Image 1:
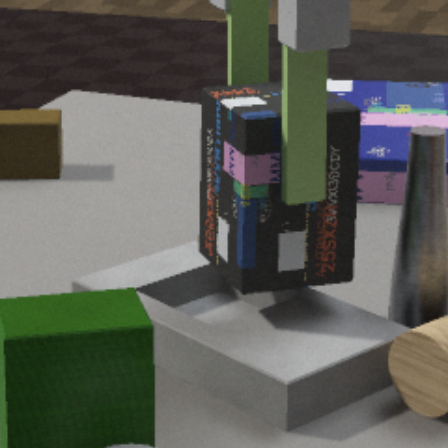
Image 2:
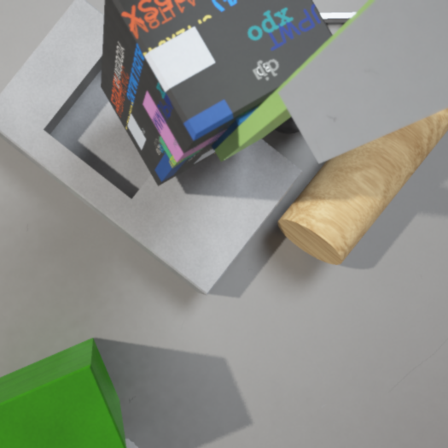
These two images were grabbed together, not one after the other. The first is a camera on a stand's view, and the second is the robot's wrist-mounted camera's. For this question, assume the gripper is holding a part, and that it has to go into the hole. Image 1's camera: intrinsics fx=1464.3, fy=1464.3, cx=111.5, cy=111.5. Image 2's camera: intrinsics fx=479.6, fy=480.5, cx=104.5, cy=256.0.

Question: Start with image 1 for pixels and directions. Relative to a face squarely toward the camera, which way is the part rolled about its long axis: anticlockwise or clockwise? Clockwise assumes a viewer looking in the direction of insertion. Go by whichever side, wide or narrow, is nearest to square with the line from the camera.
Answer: anticlockwise

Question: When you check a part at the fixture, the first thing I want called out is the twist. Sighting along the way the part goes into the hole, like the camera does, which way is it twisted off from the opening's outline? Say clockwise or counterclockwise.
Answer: clockwise

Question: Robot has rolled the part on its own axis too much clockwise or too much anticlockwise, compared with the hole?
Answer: clockwise

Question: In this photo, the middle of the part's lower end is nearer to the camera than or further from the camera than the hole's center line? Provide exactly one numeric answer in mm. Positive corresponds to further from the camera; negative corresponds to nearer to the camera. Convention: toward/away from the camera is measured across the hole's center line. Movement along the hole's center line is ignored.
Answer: -2

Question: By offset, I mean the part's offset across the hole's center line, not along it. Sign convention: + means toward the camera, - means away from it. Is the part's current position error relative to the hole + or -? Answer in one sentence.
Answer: The error is +.

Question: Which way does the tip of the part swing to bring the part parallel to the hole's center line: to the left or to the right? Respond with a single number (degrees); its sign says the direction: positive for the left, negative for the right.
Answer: -1

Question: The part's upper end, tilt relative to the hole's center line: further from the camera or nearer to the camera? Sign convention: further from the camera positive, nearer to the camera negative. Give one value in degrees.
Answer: 1
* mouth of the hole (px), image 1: (217, 291)
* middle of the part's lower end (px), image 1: (274, 268)
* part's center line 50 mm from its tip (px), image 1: (278, 123)
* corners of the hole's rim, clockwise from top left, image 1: (132, 289), (220, 259), (303, 293), (214, 326)
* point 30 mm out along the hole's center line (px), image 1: (217, 207)
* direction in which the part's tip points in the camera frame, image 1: [0.00, 0.96, 0.27]
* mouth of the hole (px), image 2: (122, 120)
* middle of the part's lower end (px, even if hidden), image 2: (178, 109)
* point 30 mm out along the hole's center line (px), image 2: (126, 90)
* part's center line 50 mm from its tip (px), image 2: (215, 39)
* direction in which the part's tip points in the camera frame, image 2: [-0.03, 0.03, 1.00]
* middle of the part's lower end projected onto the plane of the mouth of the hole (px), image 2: (174, 117)
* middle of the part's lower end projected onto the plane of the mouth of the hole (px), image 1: (273, 294)
